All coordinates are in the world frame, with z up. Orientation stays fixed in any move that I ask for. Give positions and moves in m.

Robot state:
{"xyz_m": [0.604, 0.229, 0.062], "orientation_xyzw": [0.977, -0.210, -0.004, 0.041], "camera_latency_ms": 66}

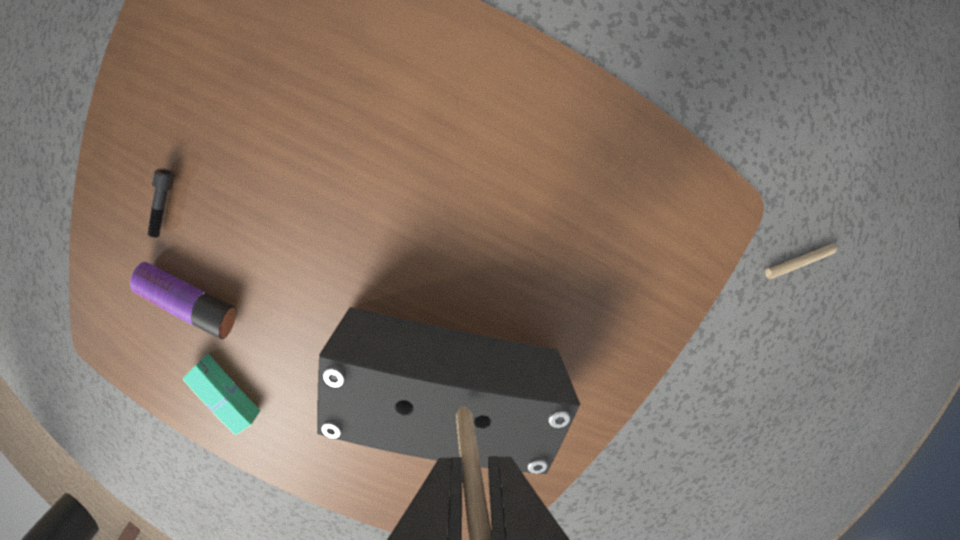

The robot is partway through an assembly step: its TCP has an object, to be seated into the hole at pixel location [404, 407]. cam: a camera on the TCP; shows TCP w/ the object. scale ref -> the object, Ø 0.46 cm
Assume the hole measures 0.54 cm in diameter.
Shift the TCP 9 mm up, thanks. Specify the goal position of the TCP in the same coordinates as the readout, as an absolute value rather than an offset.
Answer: [0.604, 0.229, 0.071]
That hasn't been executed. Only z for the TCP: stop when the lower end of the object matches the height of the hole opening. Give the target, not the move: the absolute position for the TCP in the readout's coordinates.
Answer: [0.604, 0.229, 0.059]
